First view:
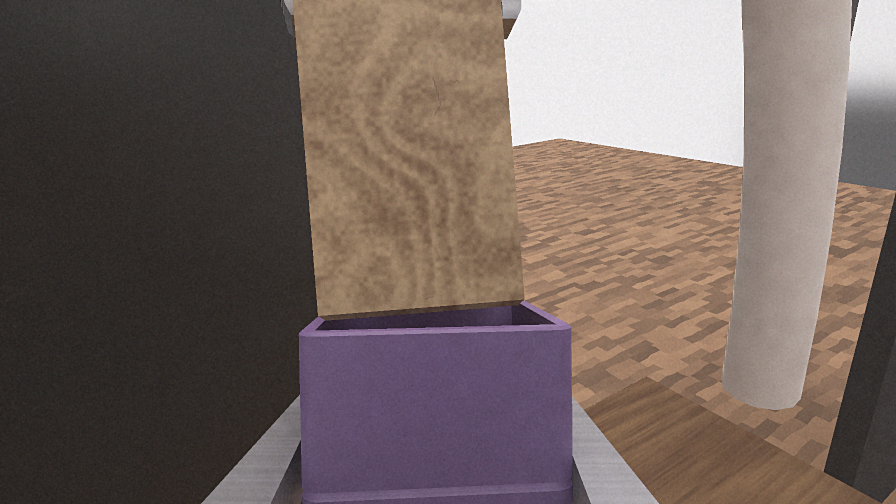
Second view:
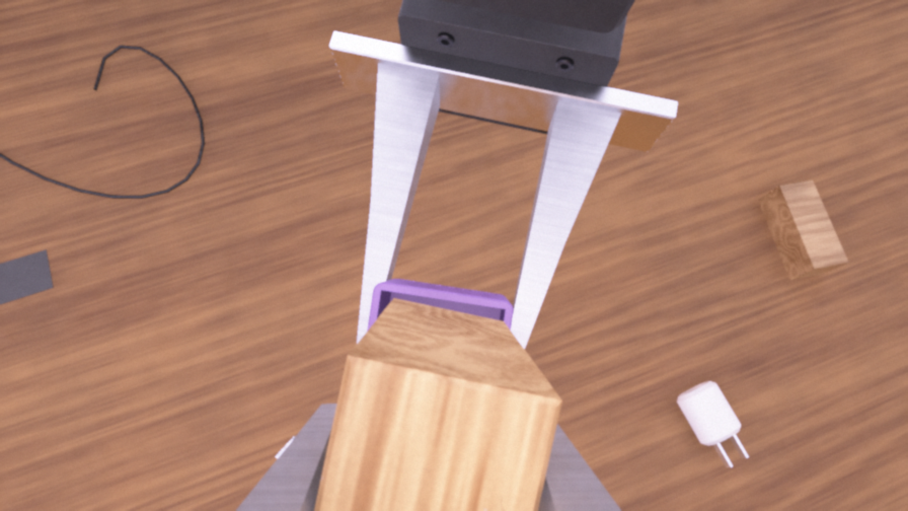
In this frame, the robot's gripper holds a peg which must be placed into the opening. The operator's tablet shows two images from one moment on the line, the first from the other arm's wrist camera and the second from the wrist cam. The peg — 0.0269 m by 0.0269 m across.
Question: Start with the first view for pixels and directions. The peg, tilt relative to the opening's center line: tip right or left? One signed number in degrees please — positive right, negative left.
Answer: 4

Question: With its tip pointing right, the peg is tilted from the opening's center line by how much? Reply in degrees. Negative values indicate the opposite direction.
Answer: 4

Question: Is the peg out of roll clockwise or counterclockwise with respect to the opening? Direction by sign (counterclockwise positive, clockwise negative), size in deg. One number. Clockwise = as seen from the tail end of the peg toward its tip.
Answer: -4

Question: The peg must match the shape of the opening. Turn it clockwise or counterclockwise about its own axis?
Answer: Counterclockwise

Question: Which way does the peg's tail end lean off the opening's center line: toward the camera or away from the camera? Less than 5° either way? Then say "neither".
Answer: neither

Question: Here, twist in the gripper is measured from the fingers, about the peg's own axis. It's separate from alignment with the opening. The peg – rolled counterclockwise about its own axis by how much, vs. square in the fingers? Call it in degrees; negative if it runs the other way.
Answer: -12
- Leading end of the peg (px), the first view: [425, 303]
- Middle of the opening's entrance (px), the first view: [432, 311]
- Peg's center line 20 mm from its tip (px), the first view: [415, 174]
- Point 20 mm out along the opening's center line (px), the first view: [430, 181]
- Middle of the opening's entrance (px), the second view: [433, 361]
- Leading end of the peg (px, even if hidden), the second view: [437, 363]
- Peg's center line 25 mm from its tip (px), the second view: [436, 392]
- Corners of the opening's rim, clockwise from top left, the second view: [381, 289], [505, 309], [486, 434], [362, 414]
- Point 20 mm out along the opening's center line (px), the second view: [426, 380]
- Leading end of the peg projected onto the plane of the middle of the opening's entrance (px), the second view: [437, 362]
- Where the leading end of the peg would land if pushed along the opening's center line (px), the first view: [425, 311]
